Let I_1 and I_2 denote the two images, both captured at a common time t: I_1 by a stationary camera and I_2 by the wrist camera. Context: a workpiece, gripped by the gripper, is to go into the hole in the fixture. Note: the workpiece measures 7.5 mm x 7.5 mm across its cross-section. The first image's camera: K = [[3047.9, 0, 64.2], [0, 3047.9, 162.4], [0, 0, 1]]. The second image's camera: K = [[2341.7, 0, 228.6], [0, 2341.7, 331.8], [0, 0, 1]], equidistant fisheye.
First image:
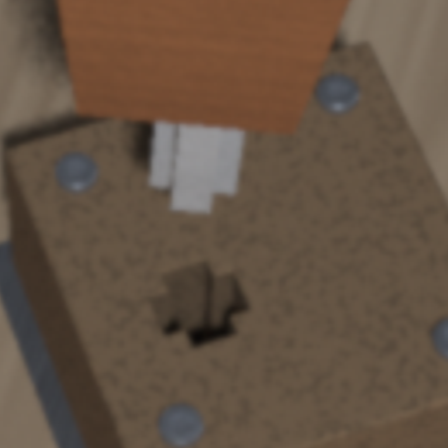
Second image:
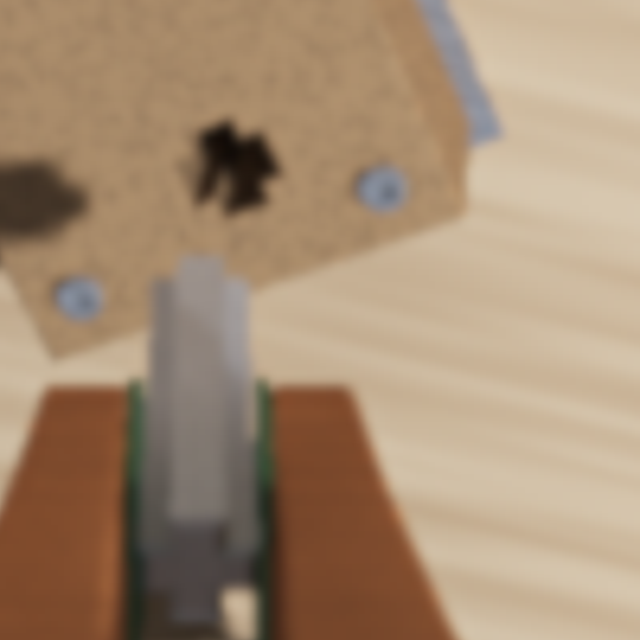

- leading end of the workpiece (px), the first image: [193, 175]
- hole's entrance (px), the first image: [199, 301]
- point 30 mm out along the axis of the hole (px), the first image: [204, 125]
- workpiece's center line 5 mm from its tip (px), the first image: [196, 150]
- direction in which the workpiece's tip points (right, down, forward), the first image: [-0.01, 0.44, 0.90]
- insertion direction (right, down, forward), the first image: [0.02, 0.54, 0.84]
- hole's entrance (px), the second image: [226, 170]
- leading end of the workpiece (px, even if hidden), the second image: [199, 297]
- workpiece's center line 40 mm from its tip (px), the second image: [198, 562]
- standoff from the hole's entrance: 22 mm
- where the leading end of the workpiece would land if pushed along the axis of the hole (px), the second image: [230, 179]
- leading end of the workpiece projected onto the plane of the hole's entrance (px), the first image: [190, 304]
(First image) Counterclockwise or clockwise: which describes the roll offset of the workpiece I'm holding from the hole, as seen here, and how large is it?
Clockwise, 25°.
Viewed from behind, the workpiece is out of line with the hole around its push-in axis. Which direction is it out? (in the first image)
Clockwise
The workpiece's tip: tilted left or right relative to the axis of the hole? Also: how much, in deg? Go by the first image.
left, 2°
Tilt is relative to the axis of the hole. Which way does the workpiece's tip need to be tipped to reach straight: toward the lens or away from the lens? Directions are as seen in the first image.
Toward the lens, by 7°.
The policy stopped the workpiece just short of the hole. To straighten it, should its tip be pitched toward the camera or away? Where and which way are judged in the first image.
Its tip should be pitched toward the camera.
